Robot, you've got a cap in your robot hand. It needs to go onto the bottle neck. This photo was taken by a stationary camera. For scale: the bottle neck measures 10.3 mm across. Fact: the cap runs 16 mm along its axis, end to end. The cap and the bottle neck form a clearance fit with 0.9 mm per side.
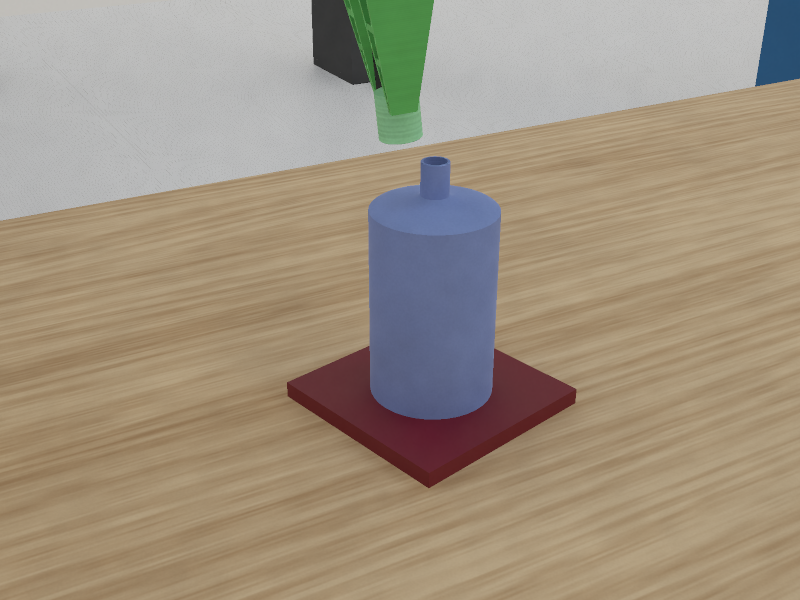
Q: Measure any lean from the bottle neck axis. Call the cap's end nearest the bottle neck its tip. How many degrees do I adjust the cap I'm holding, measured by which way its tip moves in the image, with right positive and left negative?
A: -6°
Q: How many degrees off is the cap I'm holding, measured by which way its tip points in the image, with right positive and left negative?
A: 6°
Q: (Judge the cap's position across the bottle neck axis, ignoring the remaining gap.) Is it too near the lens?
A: Yes
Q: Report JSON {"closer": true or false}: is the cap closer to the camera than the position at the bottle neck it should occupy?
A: {"closer": true}
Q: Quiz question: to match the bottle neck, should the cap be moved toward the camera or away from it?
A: Away from it
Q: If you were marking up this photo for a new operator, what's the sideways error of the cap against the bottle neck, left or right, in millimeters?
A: Left, 11.8 mm
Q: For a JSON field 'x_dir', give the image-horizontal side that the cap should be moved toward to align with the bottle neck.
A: right
